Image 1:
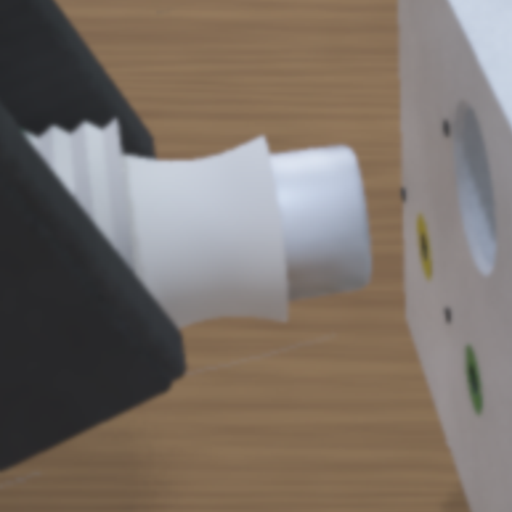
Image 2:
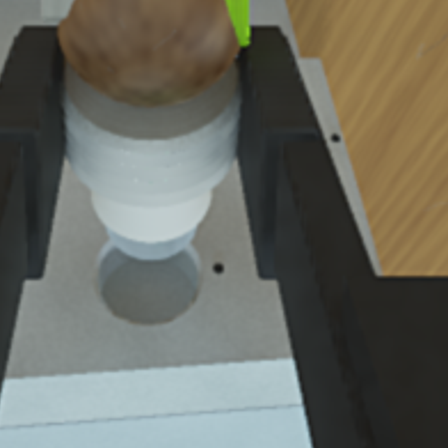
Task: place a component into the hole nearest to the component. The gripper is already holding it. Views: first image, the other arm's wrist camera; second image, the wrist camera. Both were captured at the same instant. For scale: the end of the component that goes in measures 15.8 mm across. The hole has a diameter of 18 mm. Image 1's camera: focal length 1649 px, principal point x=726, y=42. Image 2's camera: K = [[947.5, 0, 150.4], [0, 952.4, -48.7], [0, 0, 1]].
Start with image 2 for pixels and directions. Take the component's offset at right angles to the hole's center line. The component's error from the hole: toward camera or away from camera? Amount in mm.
Away from camera, 2.2 mm.
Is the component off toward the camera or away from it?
away
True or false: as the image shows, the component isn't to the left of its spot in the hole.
True
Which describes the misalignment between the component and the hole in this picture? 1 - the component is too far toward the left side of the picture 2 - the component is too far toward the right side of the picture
2
